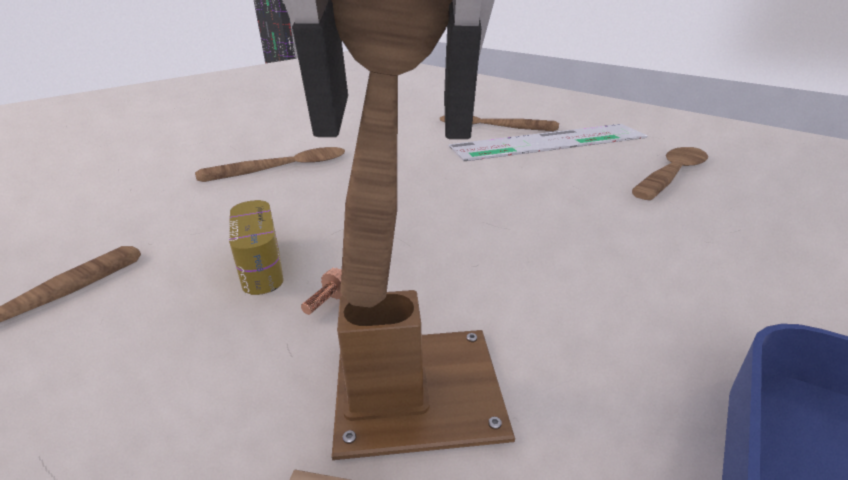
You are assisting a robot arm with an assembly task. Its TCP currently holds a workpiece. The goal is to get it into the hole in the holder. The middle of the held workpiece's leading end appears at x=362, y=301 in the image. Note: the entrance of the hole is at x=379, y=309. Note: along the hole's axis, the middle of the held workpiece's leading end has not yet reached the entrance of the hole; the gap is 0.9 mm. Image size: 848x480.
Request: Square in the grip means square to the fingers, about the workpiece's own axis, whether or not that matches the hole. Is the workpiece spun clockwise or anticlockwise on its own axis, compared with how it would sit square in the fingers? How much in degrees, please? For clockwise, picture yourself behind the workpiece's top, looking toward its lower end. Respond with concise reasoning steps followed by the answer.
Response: Across its lower end, its midline runs from x=349, y=300 to x=376, y=303
Square in the fingers, that would run from x=349, y=300 to x=376, y=303
So it's rolled about 0°
Answer: 0°
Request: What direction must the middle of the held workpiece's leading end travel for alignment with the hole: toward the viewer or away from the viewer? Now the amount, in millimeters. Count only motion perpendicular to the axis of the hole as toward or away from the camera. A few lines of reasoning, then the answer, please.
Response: Lower end at x=362, y=301, hole at x=379, y=309
Gap along the axis ≈ 0.9 mm
Pushed straight in, it lands at x=362, y=303
Its miss has a component of 7.2 px away from the viewer
Scale that way ≈ 1.98 px/mm
Offset = 7.2 / 1.98 = 3.6 mm
Answer: Toward, 3.6 mm
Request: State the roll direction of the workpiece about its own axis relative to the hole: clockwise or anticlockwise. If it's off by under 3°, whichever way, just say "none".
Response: Clockwise
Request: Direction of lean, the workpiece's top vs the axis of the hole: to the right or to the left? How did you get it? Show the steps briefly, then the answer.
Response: Lower end at x=362, y=301
50 mm back along its center line: x=375, y=158
If it were straight, that would be at x=346, y=152
The difference has a component of 28.7 px to the right
At about 3.85 px/mm, that's 28.7 / 3.85 = 7.5 mm
Its top leans asin(7.5 / 50) = 9° that way, so its lower end points to the left
Answer: Right
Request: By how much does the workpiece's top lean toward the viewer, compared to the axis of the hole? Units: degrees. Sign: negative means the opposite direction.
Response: 5
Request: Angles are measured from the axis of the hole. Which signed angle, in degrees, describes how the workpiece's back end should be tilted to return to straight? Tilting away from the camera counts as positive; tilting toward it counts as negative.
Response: +5°
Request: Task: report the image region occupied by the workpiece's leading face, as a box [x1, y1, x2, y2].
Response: [349, 296, 376, 307]
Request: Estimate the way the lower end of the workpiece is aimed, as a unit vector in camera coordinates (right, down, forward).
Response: [-0.14, 0.82, 0.56]
